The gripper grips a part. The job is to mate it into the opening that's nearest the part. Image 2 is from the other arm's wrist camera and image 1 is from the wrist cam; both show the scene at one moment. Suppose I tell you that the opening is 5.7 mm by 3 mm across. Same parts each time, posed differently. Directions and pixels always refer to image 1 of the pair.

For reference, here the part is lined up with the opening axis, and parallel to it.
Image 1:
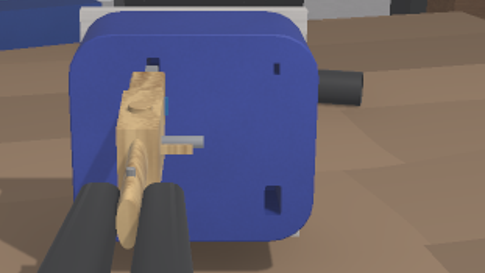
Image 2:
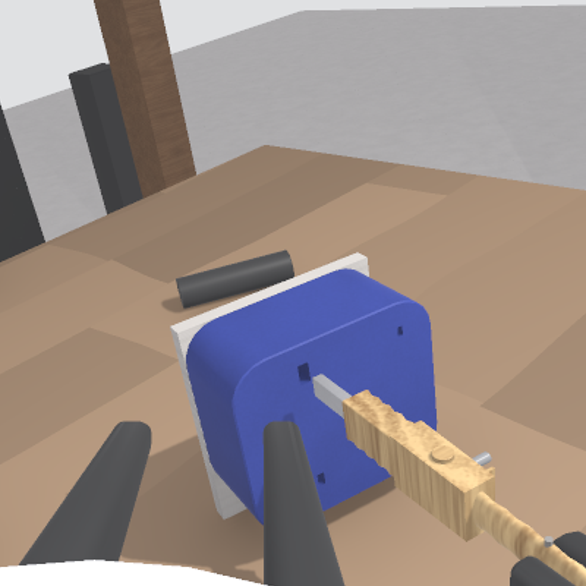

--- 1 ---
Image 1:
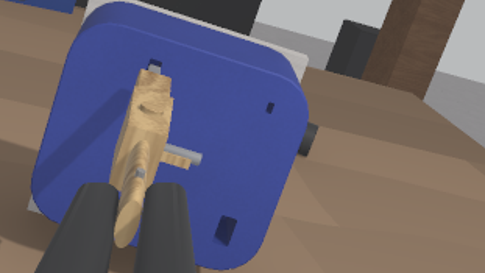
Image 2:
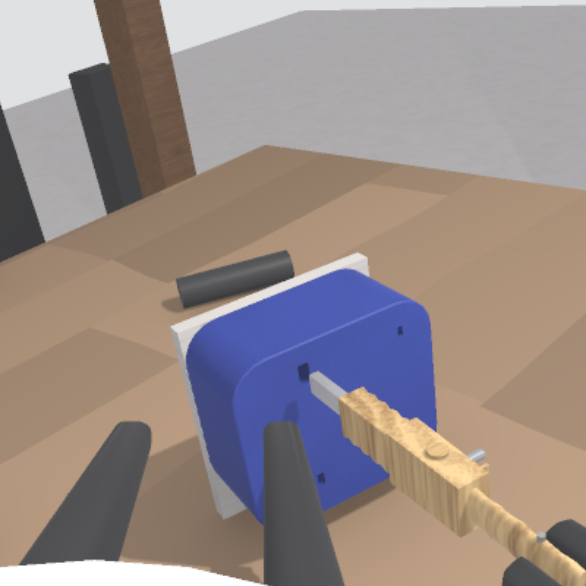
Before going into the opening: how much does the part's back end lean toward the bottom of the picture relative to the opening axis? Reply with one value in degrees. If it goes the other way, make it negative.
0.1
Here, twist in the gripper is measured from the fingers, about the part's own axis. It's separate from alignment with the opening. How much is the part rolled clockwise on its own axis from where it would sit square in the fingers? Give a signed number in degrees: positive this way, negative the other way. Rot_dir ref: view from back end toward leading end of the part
18.1
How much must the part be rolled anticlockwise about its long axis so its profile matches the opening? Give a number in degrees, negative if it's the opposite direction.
0.0

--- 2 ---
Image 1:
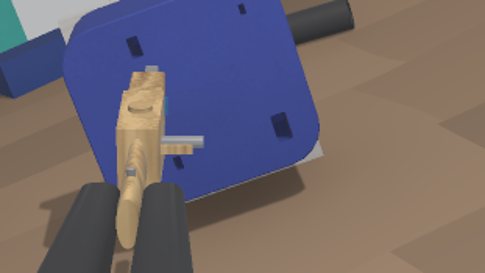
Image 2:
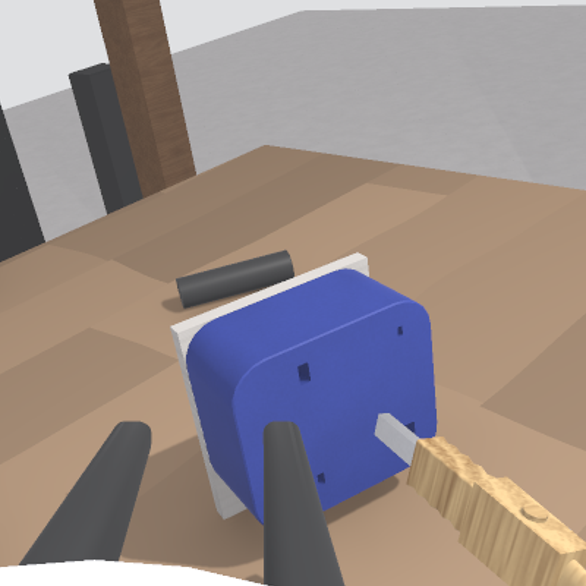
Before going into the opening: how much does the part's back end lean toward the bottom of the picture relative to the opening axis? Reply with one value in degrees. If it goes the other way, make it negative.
0.8
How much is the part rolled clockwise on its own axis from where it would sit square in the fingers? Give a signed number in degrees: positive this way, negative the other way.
0.0
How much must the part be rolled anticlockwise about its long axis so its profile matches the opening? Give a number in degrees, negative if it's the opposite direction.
19.2
